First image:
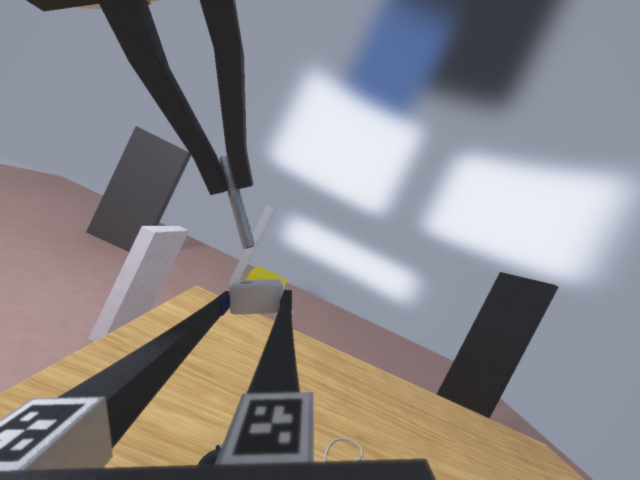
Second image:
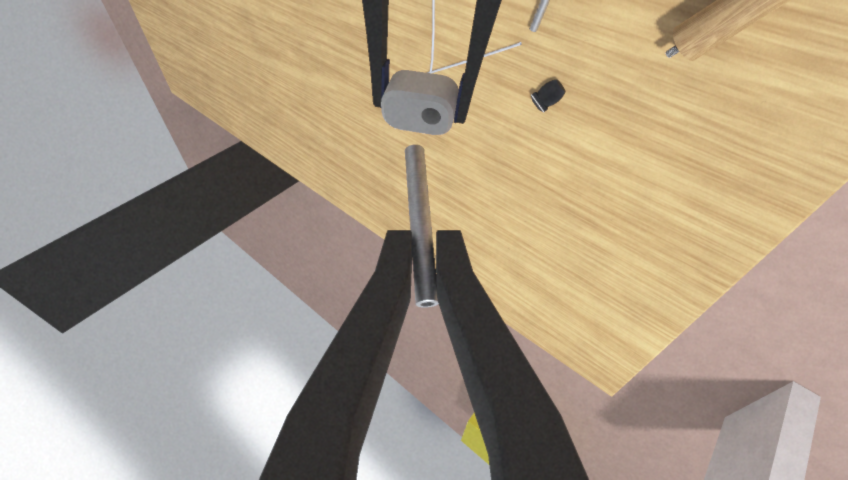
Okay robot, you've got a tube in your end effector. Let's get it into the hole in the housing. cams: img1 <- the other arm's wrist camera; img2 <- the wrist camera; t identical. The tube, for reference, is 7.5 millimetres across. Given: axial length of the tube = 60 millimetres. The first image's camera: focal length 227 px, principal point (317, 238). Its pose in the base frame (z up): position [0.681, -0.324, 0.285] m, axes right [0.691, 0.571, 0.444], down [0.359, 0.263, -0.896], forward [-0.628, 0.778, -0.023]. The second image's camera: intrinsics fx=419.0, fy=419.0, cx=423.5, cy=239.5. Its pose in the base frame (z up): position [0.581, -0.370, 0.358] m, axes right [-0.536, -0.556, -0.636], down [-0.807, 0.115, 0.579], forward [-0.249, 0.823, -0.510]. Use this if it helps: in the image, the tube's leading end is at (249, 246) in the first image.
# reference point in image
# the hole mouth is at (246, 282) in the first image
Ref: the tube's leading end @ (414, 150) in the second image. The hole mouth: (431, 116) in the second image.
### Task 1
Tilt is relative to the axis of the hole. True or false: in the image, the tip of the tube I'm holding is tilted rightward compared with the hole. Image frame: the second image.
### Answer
False

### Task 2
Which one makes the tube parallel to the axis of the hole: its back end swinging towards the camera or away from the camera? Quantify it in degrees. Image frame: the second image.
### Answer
7° towards
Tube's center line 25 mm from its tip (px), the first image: (238, 208)
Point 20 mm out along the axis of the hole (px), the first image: (245, 248)
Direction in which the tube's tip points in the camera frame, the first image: [0.32, 0.93, -0.18]
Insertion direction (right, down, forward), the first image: [0.02, 1.00, -0.02]
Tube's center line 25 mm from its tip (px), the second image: (419, 208)
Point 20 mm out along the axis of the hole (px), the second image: (420, 149)
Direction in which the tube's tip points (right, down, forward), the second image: [-0.08, -0.90, 0.42]
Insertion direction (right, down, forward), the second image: [0.22, -0.79, 0.57]
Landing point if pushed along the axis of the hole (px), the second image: (426, 116)
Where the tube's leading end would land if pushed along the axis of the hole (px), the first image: (249, 282)

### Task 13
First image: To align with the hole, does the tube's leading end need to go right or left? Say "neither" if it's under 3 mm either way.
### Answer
neither
